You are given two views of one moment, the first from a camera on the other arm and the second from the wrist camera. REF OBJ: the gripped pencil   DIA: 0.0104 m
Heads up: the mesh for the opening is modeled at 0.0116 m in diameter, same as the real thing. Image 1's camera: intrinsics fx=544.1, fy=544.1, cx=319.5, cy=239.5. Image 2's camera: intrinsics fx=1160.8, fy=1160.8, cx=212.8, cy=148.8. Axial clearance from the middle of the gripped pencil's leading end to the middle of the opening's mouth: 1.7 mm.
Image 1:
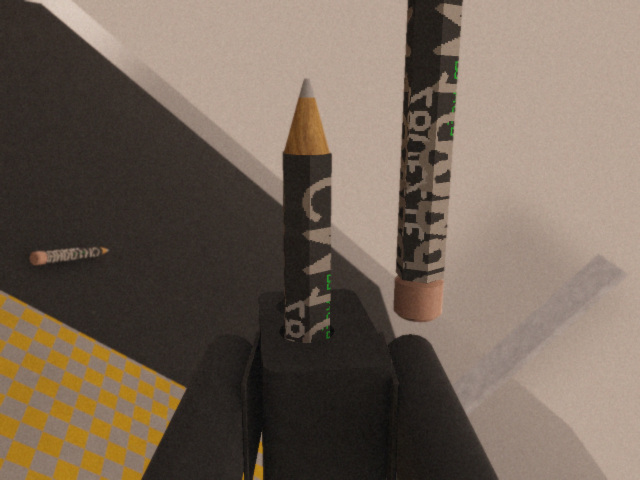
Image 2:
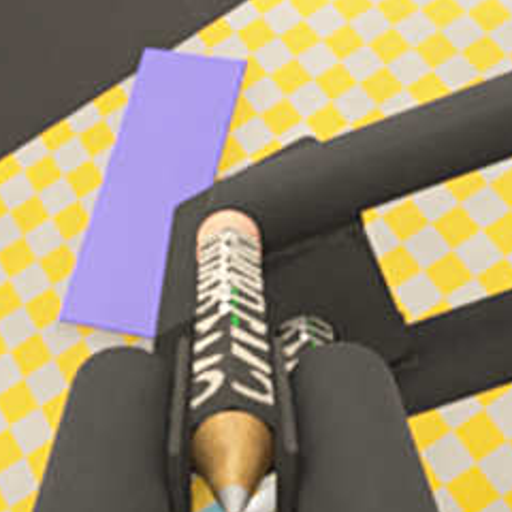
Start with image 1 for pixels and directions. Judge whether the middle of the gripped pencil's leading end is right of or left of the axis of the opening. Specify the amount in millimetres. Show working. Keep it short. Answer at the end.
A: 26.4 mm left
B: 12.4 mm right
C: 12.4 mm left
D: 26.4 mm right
Leading end at [417, 314], opening at [300, 306]
Gap along the axis ≈ 1.7 mm
Pushed straight in, it lands at [416, 321]
Its miss has a component of 116.4 px right
Scale that way ≈ 4.41 px/mm
Offset = 116.4 / 4.41 = 26.4 mm
So: D

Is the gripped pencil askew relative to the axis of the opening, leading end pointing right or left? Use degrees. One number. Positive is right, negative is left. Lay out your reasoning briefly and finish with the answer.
Leading end at [417, 314]
50 mm back along its center line: [430, 75]
If it were straight, that would be at [430, 75]
The difference has a component of 0.0 px left
At about 5.19 px/mm, that's 0.0 / 5.19 = 0.0 mm
Its rear end leans asin(0.0 / 50) = 0° that way
So: 0

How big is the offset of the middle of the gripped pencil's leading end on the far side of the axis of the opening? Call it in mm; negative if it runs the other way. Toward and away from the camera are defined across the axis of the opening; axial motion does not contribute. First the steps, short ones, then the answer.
Image 1: leading end at [417, 314], opening at [300, 306]
Image 2: leading end at [228, 239], opening at [237, 382]
Let g be the gap along the axis, d the offset away from image 1's camera, and s the offset to the right in image 1
s ≈ 26.4 mm
In image 1 it looks -2.0 mm out along the axis: 0.93 g + 0.37 d - 0.04 s = -2.0
In image 2 it looks -0.7 mm across the axis (right is positive): -0.96 d - 0.27 s = -0.7
Solving: g = 1.6 mm, d = -6.7 mm
So: -6.7

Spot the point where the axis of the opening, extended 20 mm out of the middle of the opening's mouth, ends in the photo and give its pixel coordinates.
[300, 223]

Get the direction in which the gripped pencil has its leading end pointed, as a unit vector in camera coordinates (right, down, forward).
[-0.01, 0.97, 0.26]

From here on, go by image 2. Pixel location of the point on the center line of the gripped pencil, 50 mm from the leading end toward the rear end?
[230, 353]

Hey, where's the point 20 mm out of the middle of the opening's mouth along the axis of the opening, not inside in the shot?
[238, 434]

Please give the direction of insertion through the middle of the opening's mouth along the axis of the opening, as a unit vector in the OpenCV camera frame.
[0.01, -0.22, 0.98]

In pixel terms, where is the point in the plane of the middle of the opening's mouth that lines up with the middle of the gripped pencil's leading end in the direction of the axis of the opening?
[228, 236]

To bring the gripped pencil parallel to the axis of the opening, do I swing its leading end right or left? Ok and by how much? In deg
0 deg
